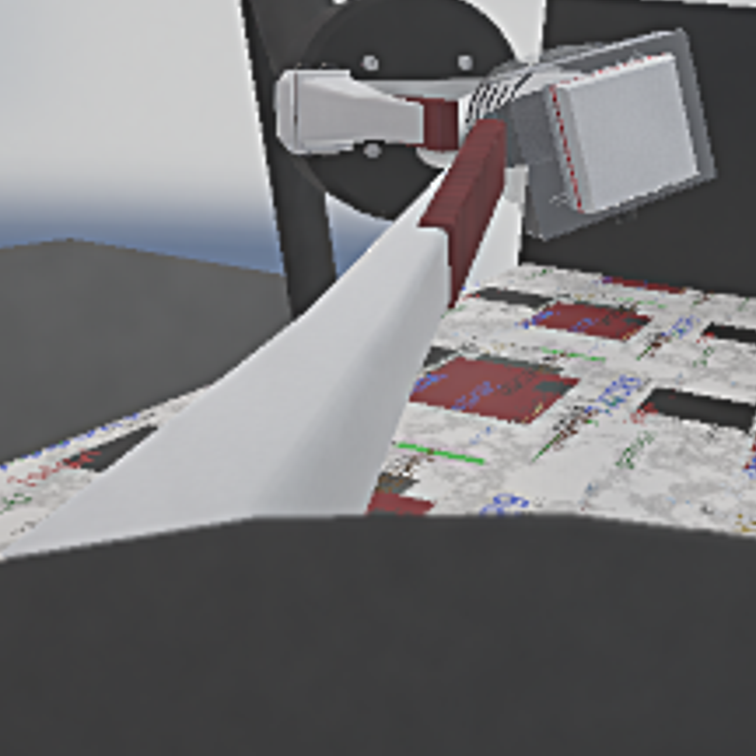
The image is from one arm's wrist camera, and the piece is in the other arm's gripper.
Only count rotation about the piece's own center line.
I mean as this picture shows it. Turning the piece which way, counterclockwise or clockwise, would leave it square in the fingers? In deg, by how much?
13.3° clockwise

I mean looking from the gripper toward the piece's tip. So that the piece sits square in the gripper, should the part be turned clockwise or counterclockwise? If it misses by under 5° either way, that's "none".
Counterclockwise

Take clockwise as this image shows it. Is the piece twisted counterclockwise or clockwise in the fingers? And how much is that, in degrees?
13.3° counterclockwise

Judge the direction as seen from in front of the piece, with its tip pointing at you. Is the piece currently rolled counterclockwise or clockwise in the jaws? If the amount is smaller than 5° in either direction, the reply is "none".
Counterclockwise

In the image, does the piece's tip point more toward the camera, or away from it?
Toward
